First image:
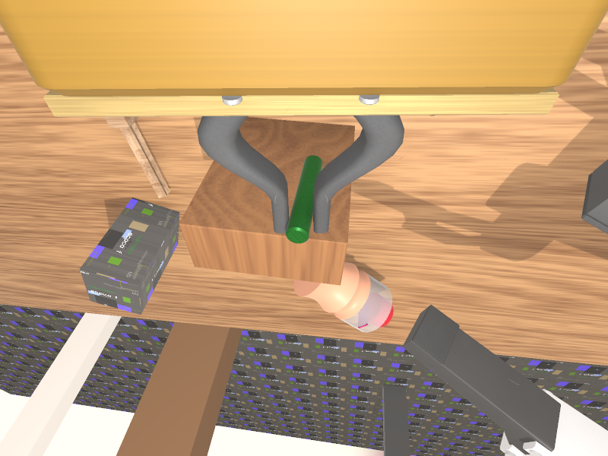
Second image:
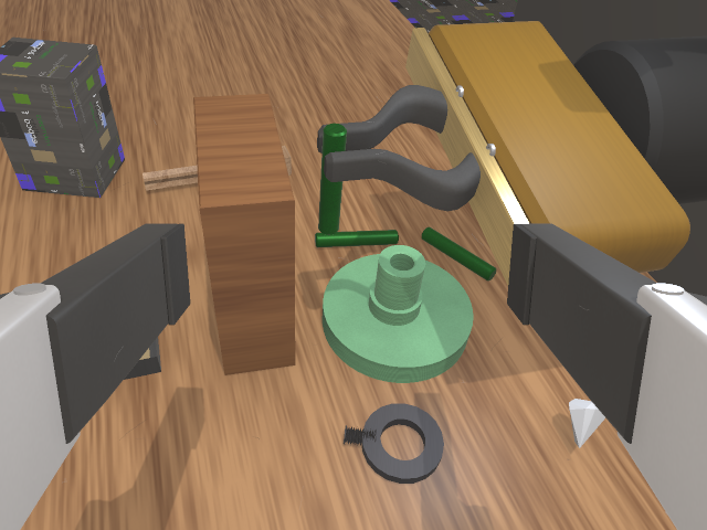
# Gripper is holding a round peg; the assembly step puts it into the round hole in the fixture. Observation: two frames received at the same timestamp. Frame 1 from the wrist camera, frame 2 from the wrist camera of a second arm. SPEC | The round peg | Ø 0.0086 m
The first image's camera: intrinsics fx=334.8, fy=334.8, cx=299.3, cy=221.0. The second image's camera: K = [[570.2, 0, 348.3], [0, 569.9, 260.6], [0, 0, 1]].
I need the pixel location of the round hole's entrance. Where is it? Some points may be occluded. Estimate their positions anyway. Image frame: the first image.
(324, 65)
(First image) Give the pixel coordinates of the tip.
(313, 162)
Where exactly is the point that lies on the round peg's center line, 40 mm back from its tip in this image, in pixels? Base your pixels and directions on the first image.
(299, 222)
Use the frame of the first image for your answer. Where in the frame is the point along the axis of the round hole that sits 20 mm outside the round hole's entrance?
(319, 85)
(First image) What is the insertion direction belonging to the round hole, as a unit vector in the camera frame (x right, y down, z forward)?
[0.15, -0.71, 0.69]
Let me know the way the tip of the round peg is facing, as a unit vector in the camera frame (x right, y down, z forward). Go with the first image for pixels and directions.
[0.16, -0.70, 0.70]
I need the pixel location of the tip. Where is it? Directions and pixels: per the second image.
(328, 229)
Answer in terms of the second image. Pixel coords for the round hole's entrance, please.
(402, 260)
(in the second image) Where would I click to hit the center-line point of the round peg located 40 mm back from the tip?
(334, 146)
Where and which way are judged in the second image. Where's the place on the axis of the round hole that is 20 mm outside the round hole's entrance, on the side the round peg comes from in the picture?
(408, 227)
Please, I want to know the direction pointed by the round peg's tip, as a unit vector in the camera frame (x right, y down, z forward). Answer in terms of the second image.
[-0.07, 0.73, 0.68]
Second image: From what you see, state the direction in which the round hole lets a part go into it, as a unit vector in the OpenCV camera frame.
[-0.06, 0.72, 0.69]
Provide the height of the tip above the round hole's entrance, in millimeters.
23 mm
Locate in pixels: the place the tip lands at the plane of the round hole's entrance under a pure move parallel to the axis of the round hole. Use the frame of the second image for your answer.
(326, 268)
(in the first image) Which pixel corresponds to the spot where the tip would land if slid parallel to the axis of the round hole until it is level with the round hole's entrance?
(318, 135)
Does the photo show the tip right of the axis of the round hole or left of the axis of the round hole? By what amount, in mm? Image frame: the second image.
left, 33 mm
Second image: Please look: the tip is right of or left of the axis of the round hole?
left
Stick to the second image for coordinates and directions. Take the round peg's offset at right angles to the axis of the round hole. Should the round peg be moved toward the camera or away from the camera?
away from the camera
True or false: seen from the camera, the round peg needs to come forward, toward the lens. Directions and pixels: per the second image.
False
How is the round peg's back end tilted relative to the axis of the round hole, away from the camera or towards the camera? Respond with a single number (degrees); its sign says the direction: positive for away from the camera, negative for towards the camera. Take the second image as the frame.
1
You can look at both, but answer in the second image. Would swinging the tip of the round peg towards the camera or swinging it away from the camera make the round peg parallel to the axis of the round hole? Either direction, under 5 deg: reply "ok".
ok
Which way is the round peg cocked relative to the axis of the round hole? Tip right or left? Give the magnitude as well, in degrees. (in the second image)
left, 1 deg
